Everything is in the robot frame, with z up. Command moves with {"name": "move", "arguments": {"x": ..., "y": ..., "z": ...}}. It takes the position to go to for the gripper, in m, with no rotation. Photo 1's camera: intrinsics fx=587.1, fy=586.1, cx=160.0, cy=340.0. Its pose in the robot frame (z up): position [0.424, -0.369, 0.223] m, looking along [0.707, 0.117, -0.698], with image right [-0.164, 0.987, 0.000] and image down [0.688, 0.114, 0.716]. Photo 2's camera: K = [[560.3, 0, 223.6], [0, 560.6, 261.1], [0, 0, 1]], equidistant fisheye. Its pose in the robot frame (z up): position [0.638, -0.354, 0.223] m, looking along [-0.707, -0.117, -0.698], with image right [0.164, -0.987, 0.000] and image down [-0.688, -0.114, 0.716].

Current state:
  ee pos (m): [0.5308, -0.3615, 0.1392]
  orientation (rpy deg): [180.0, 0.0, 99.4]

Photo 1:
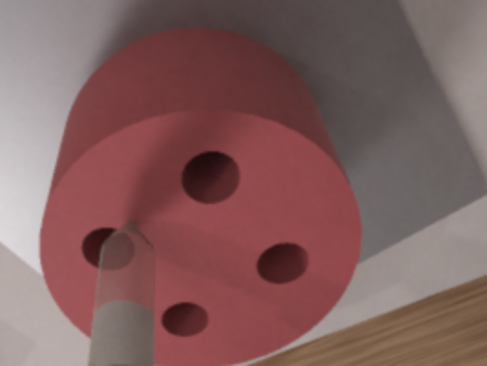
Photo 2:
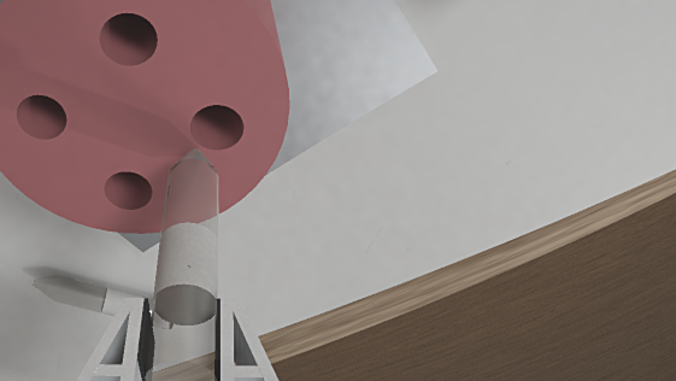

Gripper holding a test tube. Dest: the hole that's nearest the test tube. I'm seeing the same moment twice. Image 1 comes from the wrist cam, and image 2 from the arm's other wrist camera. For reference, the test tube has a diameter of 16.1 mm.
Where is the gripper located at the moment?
[0.5308, -0.3615, 0.1392]
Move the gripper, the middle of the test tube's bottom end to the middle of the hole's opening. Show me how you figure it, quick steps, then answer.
Now at [0.5308, -0.3615, 0.1392]
Move by [0.0106, -0.0057, -0.0006]
x: 0.5308 + 0.0106 = 0.5414
y: -0.3615 - 0.0057 = -0.3672
z: 0.1392 - 0.0006 = 0.1386
Final answer: {"name": "move", "arguments": {"x": 0.5414, "y": -0.3672, "z": 0.1386}}
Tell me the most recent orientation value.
[180.0, 0.0, 99.4]
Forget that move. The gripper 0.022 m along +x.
{"name": "move", "arguments": {"x": 0.5528, "y": -0.3615, "z": 0.1392}}
